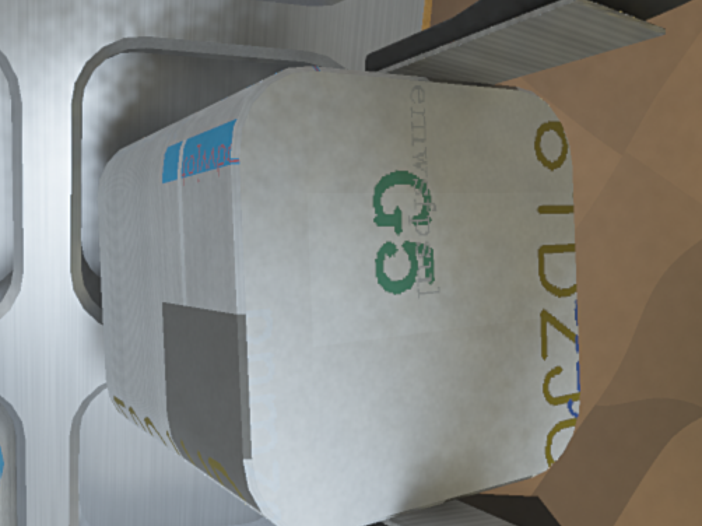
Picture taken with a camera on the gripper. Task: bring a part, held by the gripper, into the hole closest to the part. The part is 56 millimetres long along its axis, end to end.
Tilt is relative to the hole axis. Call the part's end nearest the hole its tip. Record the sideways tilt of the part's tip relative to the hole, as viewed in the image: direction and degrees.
Left, 13.8°

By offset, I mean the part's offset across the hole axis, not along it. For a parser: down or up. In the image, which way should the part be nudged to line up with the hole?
up

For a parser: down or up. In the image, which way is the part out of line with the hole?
down

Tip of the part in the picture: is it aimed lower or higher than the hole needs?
lower

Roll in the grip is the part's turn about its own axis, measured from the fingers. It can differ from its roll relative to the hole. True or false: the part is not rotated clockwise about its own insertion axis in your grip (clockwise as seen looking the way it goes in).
True
